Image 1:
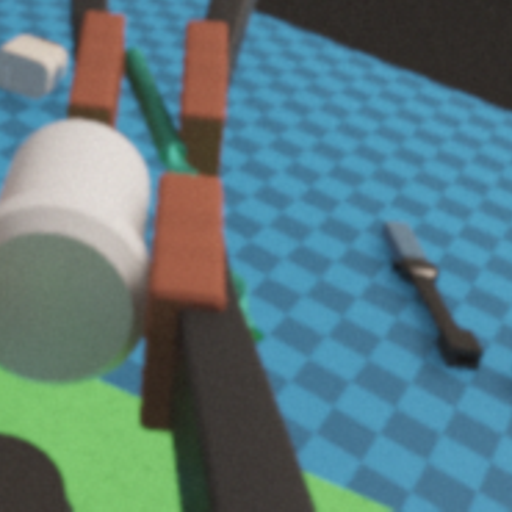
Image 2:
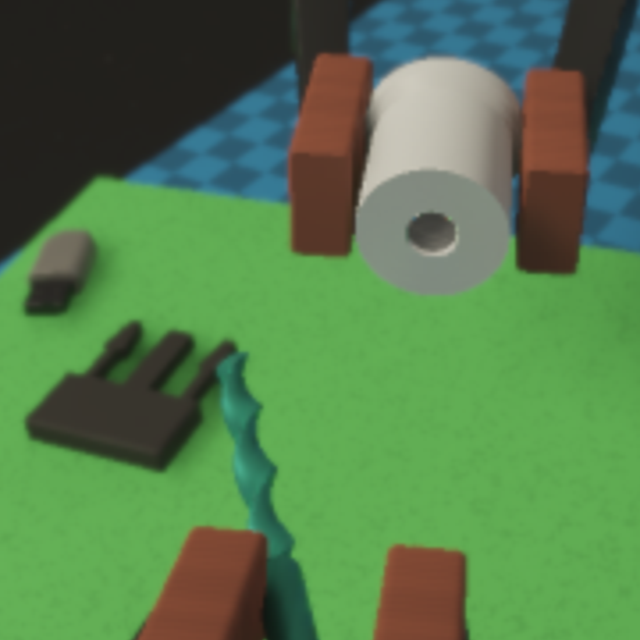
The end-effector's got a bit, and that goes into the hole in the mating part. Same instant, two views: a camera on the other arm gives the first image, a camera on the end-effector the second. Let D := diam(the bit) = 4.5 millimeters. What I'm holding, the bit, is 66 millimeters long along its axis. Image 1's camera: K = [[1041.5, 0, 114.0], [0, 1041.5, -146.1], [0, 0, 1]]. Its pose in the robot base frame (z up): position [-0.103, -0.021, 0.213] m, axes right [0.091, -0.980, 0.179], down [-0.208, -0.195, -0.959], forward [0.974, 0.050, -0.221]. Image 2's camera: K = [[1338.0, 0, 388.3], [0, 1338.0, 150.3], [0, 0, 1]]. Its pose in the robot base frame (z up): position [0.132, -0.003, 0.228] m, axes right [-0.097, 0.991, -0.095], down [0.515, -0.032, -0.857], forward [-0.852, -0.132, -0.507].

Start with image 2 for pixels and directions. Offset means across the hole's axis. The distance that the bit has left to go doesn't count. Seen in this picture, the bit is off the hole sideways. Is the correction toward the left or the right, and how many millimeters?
Toward the right, 19.1 mm
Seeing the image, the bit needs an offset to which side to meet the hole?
The right
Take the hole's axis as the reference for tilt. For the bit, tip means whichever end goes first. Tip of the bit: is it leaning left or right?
Left.
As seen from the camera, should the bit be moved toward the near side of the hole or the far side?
near
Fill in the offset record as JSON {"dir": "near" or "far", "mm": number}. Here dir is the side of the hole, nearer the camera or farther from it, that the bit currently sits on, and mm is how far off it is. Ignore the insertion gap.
{"dir": "far", "mm": 22.4}
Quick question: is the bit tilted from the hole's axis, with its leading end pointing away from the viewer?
yes
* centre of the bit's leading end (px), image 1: (250, 333)
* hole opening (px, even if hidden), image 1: (78, 186)
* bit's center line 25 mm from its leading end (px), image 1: (194, 203)
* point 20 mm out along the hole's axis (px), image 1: (95, 115)
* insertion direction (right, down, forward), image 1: [-0.09, 0.19, -0.98]
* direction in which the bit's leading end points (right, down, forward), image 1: [0.21, 0.35, -0.91]
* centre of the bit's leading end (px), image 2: (232, 363)
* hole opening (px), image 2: (432, 234)
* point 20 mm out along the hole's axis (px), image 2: (418, 354)
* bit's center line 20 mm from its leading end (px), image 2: (254, 466)
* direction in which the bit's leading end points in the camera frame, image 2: [-0.22, -0.39, 0.89]
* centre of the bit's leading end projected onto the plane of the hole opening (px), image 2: (236, 350)
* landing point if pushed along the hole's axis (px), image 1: (251, 346)
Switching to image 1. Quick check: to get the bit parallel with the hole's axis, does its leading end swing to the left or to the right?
left
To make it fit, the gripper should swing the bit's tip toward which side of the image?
Left
